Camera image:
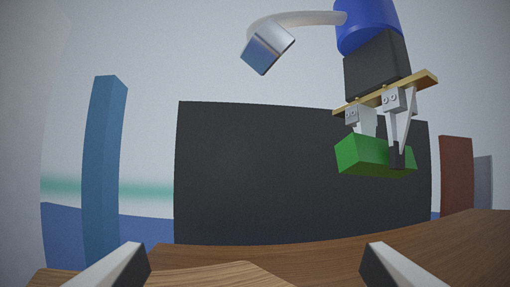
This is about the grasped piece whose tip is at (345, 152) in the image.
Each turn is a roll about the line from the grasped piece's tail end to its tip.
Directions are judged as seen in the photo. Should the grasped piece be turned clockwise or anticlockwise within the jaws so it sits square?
Clockwise
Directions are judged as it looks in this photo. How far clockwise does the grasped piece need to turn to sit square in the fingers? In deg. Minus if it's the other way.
18
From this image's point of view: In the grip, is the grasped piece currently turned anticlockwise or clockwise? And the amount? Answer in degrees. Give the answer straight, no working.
Anticlockwise, 18°
